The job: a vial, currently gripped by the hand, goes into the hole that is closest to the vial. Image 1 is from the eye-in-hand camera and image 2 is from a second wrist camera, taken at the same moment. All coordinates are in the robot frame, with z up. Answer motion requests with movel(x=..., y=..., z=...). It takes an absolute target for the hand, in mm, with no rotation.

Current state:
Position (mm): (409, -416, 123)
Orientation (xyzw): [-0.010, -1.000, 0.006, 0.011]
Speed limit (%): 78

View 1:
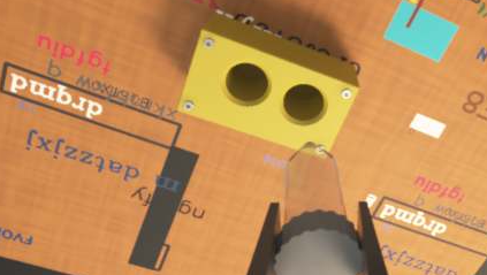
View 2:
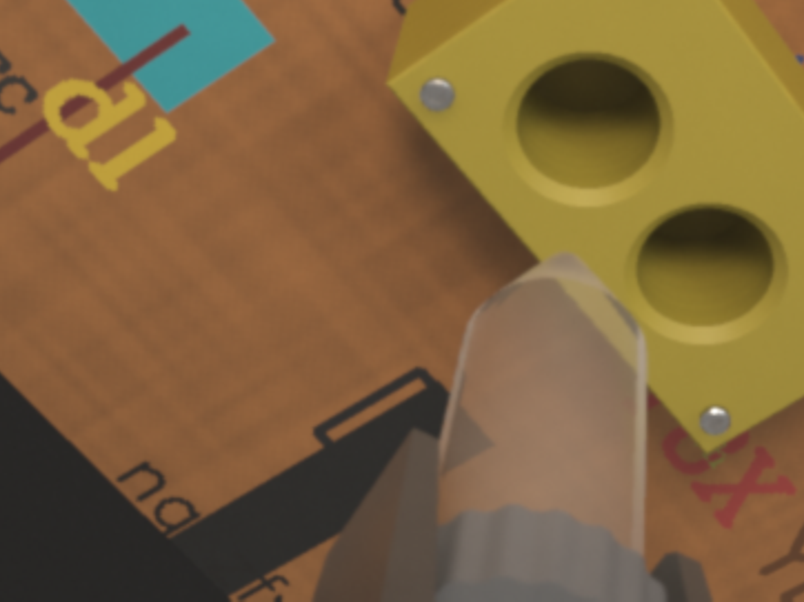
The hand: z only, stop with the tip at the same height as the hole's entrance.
movel(x=409, y=-416, z=81)
